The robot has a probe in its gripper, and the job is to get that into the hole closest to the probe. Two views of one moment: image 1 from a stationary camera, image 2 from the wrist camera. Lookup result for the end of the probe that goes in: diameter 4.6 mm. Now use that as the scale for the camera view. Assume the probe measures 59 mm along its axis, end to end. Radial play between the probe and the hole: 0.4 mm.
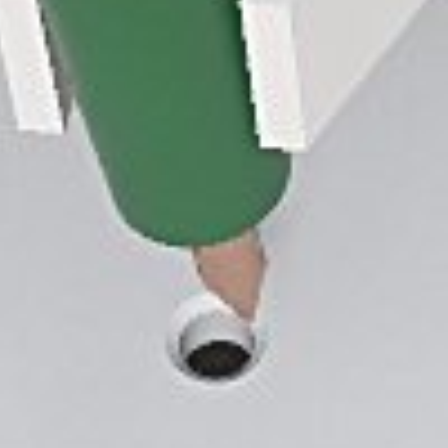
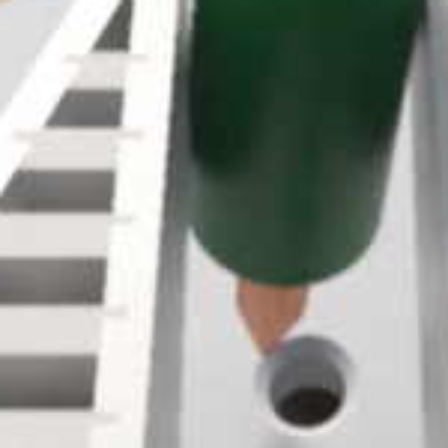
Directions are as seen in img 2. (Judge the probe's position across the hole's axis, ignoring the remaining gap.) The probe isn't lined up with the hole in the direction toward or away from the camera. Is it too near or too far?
Too far
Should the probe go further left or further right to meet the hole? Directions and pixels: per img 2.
right
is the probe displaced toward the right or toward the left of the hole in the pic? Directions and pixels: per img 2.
toward the left
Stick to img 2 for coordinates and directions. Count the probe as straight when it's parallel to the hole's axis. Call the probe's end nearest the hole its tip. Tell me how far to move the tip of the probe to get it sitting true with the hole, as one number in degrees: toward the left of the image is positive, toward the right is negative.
-8°
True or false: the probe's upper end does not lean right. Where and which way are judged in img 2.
false
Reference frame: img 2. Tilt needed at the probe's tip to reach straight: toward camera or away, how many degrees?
Toward, 2°
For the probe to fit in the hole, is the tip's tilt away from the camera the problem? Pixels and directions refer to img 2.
Yes
